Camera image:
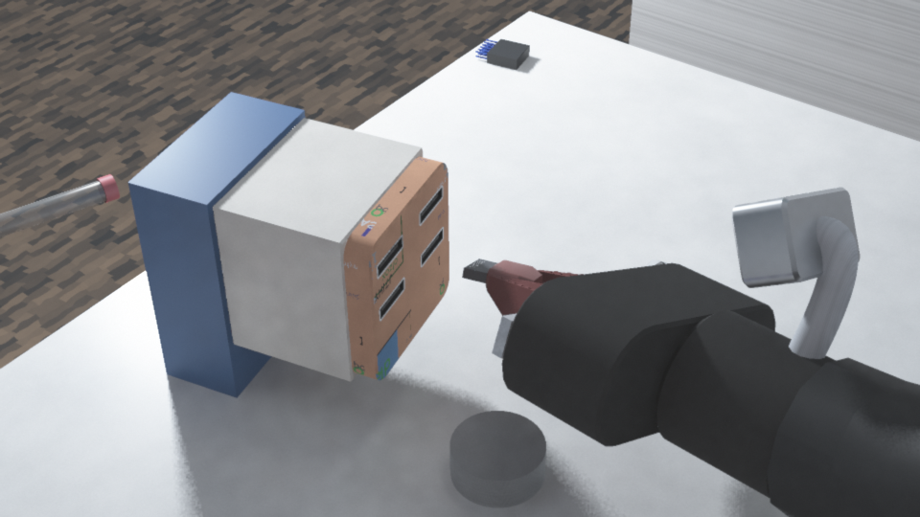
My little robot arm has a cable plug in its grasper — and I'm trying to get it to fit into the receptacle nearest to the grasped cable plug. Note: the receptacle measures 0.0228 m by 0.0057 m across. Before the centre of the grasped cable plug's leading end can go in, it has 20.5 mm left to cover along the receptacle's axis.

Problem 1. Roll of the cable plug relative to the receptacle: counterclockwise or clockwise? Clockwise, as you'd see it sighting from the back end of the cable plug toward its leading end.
clockwise
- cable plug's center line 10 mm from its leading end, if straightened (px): (490, 273)

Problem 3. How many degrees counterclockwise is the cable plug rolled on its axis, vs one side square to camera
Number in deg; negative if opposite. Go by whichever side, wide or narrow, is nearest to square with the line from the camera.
15.2
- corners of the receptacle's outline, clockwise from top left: (442, 228), (442, 238), (421, 265), (421, 256)
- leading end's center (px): (470, 267)

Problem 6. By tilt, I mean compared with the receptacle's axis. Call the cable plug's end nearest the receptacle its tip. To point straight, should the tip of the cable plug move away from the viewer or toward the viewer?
away

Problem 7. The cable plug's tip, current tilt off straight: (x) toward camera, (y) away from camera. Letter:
x
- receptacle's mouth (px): (432, 246)

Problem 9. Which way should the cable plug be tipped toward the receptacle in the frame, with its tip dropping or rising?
rising
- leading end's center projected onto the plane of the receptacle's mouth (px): (429, 256)
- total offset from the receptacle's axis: 4.6 mm
